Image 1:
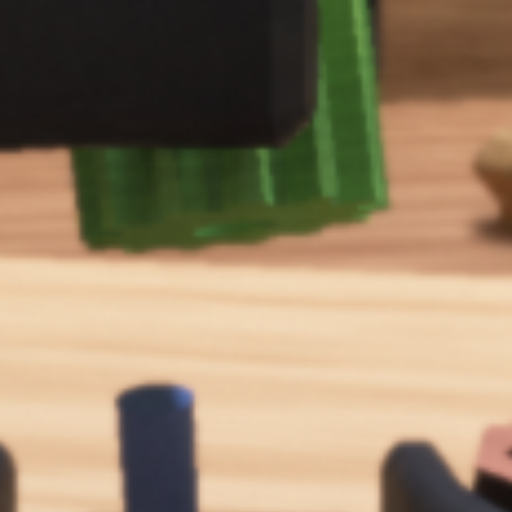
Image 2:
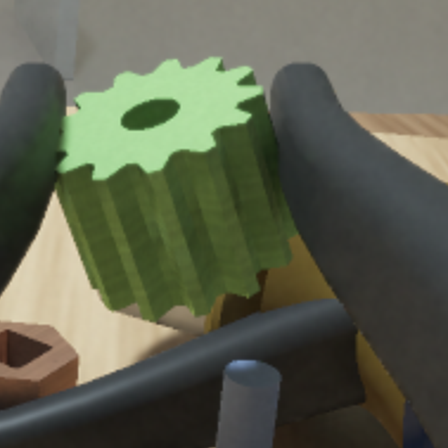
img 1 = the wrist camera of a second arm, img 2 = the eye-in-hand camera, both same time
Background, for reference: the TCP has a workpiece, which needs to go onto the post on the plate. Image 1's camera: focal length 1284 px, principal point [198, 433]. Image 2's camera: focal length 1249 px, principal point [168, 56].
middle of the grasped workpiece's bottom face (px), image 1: [234, 228]
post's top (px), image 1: [154, 397]
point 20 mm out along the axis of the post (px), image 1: [142, 185]
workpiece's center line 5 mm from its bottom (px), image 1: [228, 174]
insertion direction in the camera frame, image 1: [0.04, 0.91, 0.42]
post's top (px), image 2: [252, 373]
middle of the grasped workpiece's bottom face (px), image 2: [194, 250]
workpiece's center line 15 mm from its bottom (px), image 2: [163, 154]
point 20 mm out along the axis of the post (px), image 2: [270, 229]
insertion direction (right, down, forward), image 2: [-0.09, 0.97, 0.24]
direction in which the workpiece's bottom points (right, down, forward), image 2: [0.27, 0.87, 0.41]
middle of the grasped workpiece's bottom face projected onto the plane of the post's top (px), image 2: [184, 347]
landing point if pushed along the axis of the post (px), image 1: [238, 367]
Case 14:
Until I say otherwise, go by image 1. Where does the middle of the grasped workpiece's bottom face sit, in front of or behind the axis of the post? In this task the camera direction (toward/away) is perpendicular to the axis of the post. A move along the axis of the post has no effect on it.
behind
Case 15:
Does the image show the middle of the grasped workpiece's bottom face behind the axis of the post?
yes
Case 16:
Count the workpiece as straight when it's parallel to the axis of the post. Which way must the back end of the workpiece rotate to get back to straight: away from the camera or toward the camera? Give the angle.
Toward the camera, 24°
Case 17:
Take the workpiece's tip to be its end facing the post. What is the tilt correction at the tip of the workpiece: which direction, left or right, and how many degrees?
Left, 4°
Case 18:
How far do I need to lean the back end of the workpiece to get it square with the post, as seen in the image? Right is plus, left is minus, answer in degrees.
4°
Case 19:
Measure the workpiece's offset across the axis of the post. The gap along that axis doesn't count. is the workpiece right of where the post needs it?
yes
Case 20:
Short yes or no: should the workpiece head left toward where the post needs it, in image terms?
Yes
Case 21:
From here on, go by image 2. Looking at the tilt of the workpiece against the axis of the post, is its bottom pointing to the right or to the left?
right
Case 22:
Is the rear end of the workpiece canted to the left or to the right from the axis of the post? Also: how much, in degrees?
20° left
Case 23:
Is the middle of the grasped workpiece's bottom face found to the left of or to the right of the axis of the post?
left
